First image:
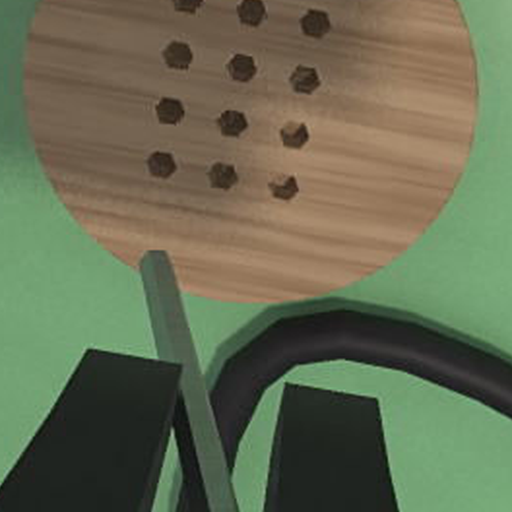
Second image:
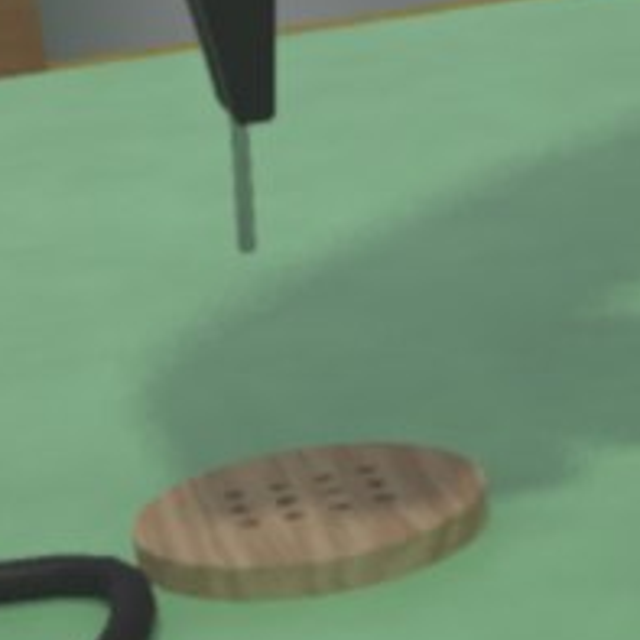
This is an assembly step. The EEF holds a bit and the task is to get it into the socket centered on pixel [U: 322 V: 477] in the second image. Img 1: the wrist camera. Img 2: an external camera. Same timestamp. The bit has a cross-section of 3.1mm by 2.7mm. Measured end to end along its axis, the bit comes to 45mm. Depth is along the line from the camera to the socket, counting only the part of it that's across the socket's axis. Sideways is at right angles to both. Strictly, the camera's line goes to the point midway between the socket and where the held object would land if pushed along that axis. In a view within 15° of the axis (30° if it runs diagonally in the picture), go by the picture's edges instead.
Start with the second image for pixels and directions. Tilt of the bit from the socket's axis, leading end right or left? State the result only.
left
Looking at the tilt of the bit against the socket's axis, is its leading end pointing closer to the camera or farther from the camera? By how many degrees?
farther, 15 deg
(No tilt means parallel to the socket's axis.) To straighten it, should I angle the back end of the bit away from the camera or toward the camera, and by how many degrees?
Away from the camera, 15 degrees
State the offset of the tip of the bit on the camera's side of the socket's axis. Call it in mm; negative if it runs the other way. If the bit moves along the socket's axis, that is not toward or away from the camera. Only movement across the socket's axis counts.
5.9
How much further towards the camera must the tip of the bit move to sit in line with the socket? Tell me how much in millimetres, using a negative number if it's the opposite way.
-5.9
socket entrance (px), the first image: (178, 56)
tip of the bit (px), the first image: (155, 262)
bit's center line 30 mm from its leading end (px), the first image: (202, 458)
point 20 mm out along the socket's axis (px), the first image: (150, 107)
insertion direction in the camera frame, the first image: [0.00, -0.33, 0.94]
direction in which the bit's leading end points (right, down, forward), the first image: [-0.27, -0.32, 0.91]
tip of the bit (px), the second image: (247, 249)
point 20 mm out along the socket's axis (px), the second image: (304, 361)
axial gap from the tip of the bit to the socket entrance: 40.9 mm
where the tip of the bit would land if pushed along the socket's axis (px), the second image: (285, 494)
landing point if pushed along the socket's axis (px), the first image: (209, 116)
